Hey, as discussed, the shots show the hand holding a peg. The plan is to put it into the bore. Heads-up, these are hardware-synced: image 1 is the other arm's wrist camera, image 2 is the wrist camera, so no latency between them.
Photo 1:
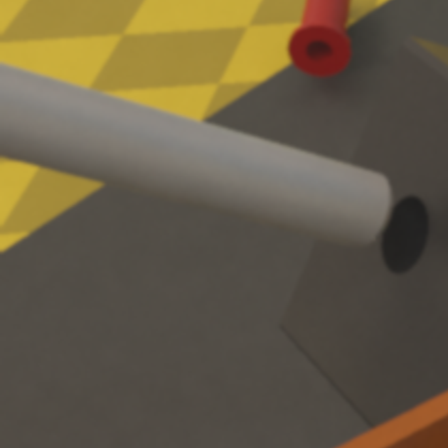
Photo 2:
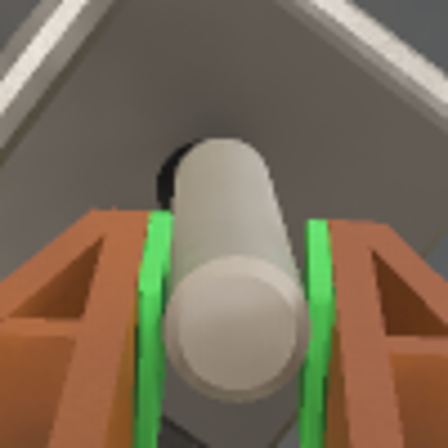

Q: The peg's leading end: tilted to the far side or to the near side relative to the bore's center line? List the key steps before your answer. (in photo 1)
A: If it were straight, the peg would be seen about 59° from end-on
It's seen about 63° from end-on
Its tail end leans 63 - 59 = 4° to the far side, so its leading end points to the near side
Answer: near side
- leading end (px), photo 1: (375, 213)
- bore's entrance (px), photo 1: (404, 234)
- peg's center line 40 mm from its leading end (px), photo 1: (32, 118)
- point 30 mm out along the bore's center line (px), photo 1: (170, 190)
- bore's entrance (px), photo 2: (204, 188)
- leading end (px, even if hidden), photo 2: (222, 184)
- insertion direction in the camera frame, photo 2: [-0.08, -0.17, 0.98]
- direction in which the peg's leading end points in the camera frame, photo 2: [-0.04, -0.08, 1.00]
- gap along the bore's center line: 5.2 mm
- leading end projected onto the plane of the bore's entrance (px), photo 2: (219, 173)
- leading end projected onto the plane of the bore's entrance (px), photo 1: (412, 220)
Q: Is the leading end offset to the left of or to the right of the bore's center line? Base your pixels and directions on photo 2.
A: right
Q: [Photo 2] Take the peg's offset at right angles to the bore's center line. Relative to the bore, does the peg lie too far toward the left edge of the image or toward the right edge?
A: It lies too far toward the right edge.
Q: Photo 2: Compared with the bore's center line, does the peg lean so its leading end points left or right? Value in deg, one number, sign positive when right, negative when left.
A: 2
